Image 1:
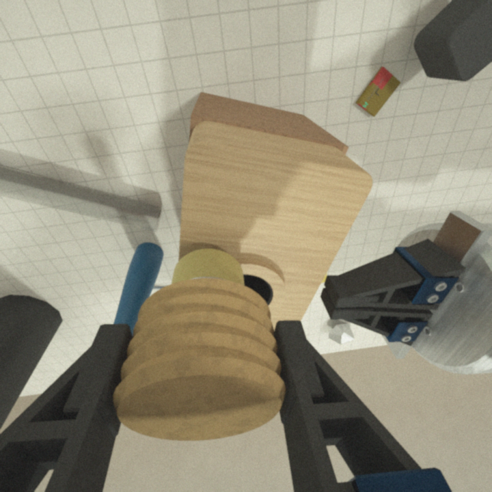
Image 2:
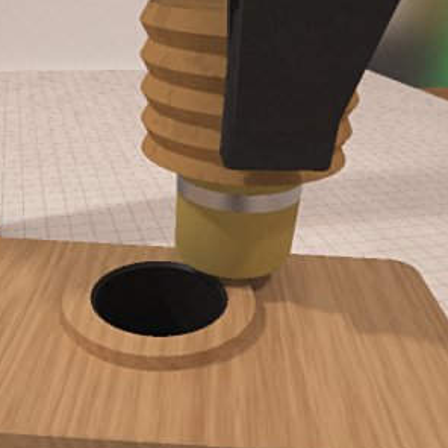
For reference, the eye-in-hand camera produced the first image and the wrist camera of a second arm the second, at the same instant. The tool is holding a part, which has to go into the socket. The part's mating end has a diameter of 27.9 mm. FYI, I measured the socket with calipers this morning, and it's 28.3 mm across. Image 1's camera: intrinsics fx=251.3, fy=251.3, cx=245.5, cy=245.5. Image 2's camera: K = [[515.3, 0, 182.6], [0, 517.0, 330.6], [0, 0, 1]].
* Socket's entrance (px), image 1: (241, 297)
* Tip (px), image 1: (208, 274)
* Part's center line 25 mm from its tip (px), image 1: (206, 326)
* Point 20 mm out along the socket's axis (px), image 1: (245, 335)
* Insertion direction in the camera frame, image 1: [-0.09, -0.61, 0.79]
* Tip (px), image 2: (231, 250)
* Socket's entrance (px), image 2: (159, 294)
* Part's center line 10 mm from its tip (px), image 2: (235, 211)
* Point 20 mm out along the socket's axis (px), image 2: (160, 209)
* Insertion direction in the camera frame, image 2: [-0.04, 0.80, 0.60]
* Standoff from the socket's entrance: 2.9 mm
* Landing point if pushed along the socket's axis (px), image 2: (230, 260)
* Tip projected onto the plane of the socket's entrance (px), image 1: (209, 269)
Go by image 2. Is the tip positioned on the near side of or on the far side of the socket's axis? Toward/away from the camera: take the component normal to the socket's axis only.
Far side
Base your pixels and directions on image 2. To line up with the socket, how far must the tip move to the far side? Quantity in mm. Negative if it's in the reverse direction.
-17.1
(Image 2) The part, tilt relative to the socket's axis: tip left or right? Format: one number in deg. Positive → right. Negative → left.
0
